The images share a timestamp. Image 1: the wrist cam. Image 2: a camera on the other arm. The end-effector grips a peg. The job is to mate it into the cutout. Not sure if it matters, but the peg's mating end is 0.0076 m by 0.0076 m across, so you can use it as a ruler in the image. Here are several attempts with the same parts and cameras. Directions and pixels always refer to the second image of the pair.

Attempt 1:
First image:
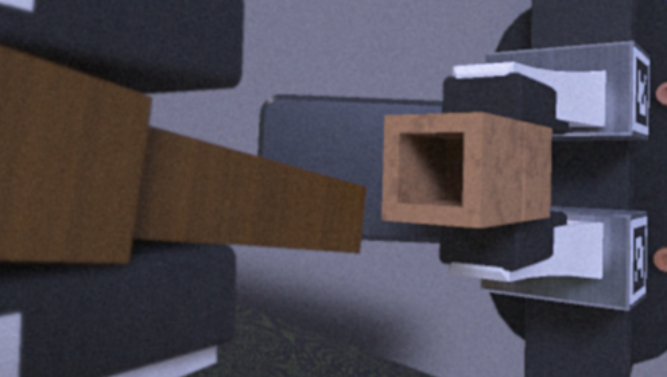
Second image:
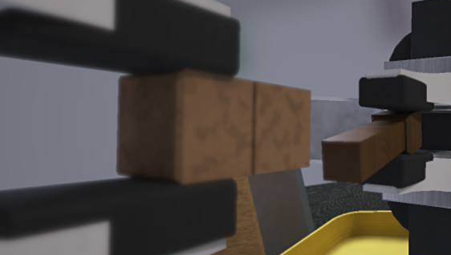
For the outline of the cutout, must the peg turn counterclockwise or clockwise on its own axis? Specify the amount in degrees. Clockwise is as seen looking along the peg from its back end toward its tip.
0°

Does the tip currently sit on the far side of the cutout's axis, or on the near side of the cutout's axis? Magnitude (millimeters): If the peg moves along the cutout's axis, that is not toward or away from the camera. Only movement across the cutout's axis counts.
Near side, 7.9 mm

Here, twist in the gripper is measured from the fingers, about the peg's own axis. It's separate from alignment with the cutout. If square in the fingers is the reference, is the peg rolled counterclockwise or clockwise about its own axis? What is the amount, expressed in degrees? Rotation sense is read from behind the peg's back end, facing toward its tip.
0°
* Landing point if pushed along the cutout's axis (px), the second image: [319, 164]

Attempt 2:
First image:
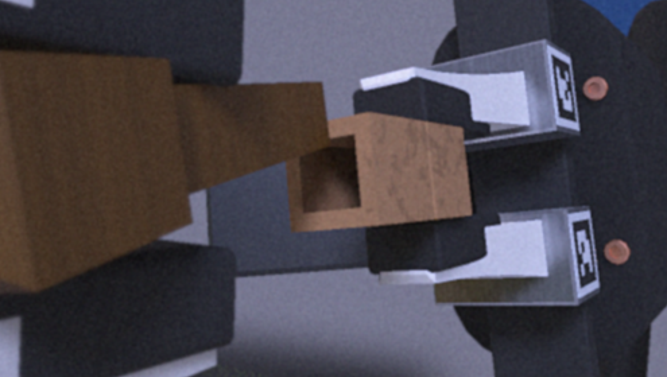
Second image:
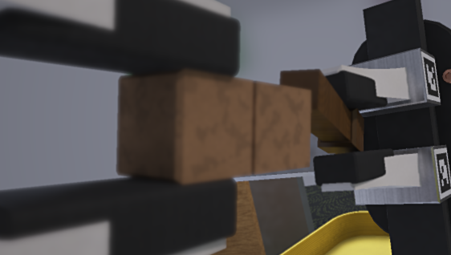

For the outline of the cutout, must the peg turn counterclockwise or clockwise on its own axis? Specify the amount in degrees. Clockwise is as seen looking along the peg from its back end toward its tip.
Counterclockwise, 3°

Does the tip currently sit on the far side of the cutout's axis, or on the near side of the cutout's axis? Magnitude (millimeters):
Near side, 1.3 mm

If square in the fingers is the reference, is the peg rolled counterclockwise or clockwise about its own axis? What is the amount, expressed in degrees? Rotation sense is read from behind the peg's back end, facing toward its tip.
Counterclockwise, 7°
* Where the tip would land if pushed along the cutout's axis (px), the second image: [289, 88]
